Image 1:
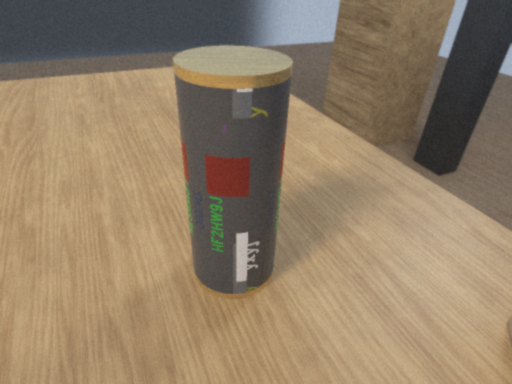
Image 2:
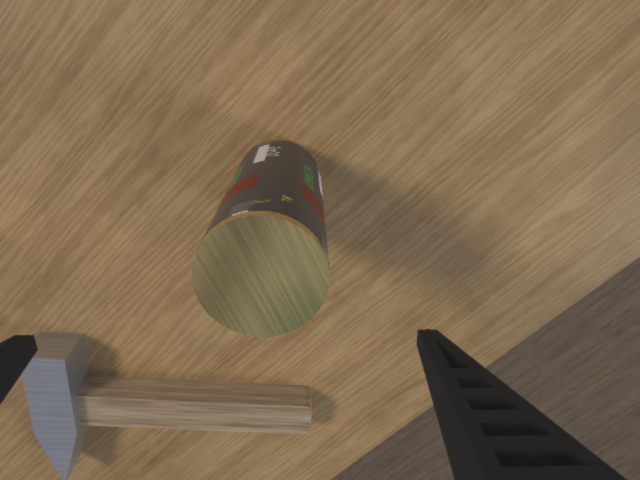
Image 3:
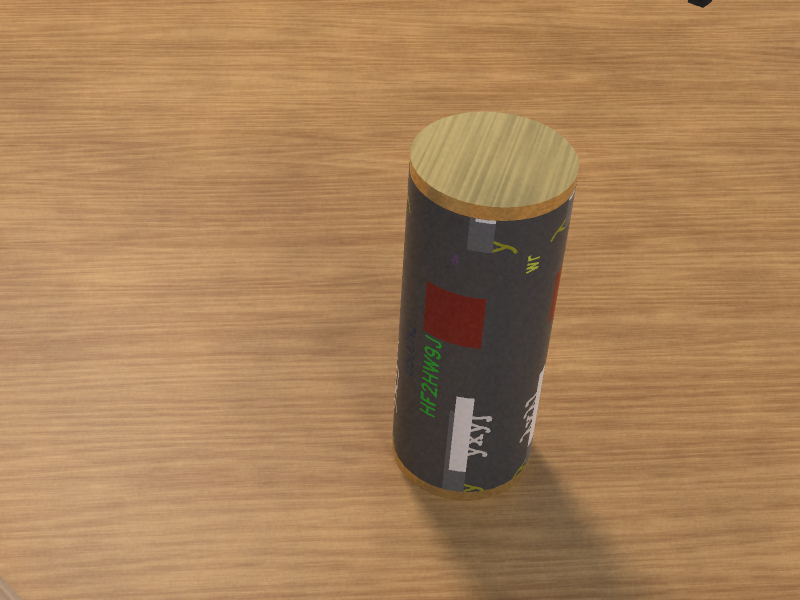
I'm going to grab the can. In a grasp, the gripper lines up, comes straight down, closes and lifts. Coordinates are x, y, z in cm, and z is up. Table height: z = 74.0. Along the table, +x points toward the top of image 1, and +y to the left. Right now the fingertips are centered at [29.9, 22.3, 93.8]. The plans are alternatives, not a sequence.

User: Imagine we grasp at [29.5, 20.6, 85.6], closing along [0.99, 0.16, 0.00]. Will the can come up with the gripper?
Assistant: Yes

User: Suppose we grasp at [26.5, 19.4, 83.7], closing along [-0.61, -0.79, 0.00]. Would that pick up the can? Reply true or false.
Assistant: false

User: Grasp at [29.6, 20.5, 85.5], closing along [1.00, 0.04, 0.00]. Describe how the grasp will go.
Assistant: It's held firmly, and lifts cleanly.
